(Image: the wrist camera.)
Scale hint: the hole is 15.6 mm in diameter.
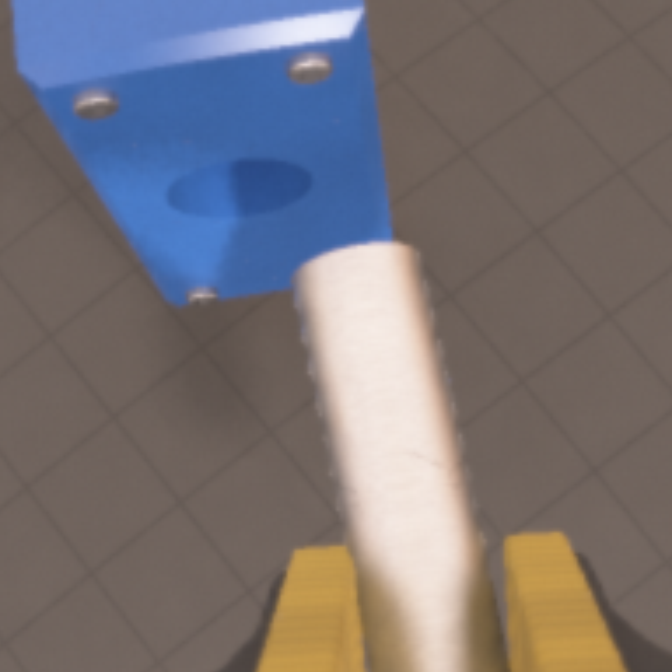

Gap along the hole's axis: 14 mm
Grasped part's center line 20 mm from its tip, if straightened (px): [383, 467]
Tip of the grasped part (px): [355, 269]
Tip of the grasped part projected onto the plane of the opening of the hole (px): [337, 142]
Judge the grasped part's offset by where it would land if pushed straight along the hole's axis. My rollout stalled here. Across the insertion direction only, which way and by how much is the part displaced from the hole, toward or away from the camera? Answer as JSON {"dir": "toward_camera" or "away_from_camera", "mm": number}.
{"dir": "toward_camera", "mm": 9}
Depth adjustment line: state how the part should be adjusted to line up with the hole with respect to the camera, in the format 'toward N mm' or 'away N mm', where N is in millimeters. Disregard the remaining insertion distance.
away 9 mm
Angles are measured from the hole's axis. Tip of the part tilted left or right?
Left
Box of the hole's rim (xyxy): [165, 158, 313, 218]
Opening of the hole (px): [239, 189]
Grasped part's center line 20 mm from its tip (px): [398, 465]
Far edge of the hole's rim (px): [245, 216]
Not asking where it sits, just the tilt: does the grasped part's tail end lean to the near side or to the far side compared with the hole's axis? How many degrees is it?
0°
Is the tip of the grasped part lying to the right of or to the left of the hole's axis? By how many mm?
11 mm right
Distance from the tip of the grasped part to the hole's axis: 14 mm
